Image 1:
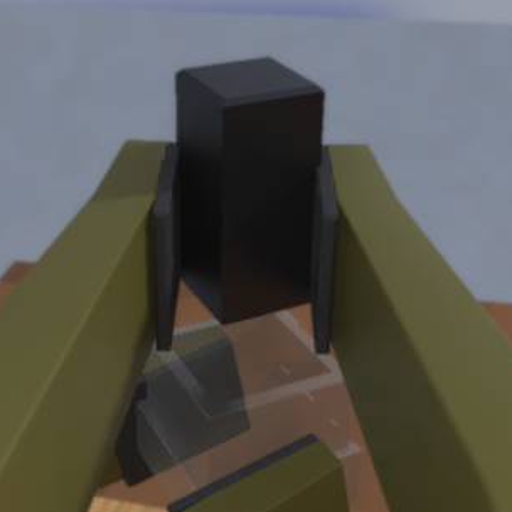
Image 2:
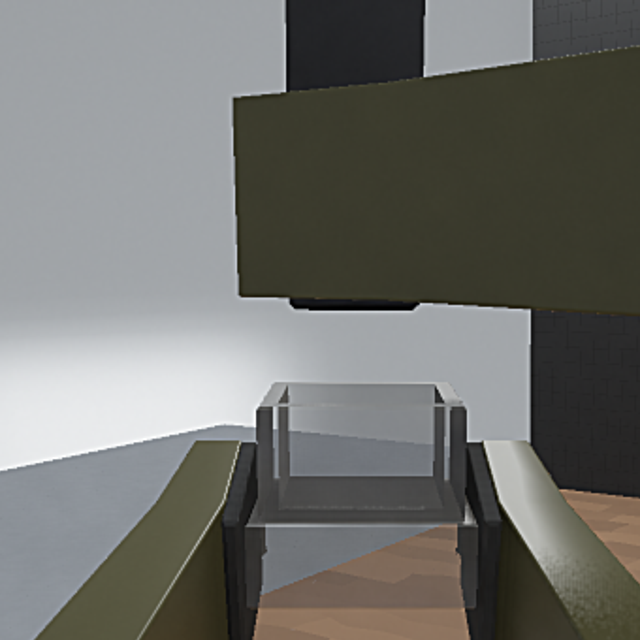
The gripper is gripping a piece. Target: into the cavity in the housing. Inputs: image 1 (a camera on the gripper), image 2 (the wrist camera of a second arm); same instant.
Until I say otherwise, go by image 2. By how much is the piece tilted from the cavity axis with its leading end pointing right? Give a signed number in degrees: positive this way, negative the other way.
-0.3

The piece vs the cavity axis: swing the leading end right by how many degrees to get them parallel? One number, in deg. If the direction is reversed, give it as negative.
0.3

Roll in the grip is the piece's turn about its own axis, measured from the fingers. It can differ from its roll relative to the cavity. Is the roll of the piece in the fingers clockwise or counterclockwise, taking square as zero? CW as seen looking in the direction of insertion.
Counterclockwise

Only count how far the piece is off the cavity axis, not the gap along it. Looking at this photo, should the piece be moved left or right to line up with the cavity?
It should be moved right.
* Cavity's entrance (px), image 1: (246, 354)
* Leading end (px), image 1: (244, 293)
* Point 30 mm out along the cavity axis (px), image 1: (249, 178)
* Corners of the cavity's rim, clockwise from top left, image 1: (163, 338), (271, 311), (332, 371), (216, 405)
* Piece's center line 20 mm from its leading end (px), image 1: (246, 172)
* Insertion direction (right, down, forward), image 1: [-0.01, 0.89, 0.46]
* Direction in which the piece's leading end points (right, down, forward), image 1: [-0.01, 0.89, 0.46]
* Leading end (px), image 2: (354, 306)
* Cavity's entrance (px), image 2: (361, 393)
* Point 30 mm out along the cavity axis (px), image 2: (361, 139)
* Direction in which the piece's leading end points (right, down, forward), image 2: [-0.01, 0.96, 0.26]
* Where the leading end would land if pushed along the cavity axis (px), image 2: (354, 393)
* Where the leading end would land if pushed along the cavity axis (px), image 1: (243, 351)
